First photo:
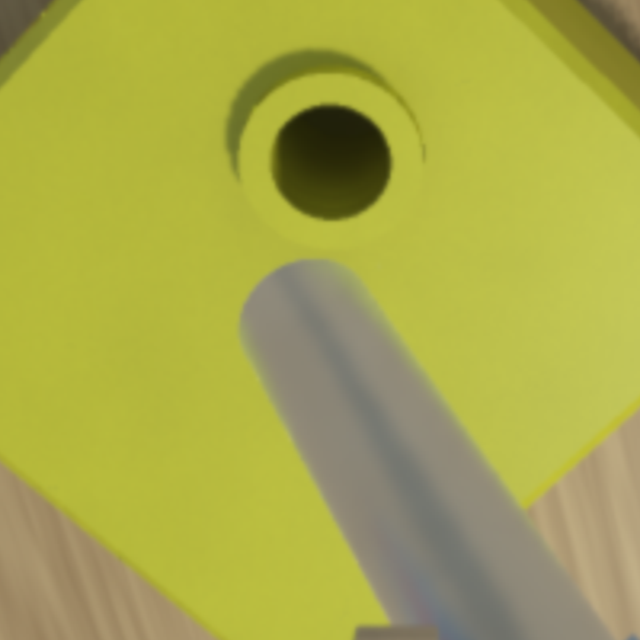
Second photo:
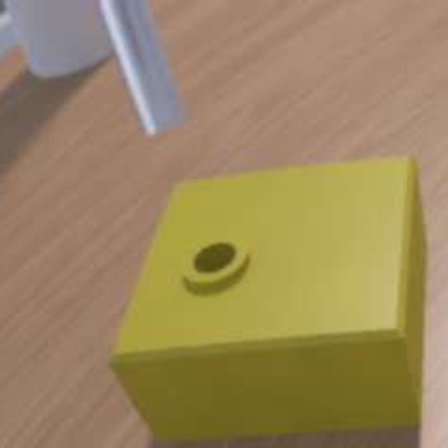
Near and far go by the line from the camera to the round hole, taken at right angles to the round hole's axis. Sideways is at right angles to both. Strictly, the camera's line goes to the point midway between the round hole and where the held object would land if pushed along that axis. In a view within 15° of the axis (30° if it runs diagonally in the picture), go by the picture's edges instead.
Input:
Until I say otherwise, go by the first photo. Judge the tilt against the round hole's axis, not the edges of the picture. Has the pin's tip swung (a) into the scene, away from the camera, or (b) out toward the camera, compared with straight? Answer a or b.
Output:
b
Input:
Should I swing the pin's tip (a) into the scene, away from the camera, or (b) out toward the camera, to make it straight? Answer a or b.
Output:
a
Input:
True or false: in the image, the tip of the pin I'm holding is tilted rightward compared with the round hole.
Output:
False
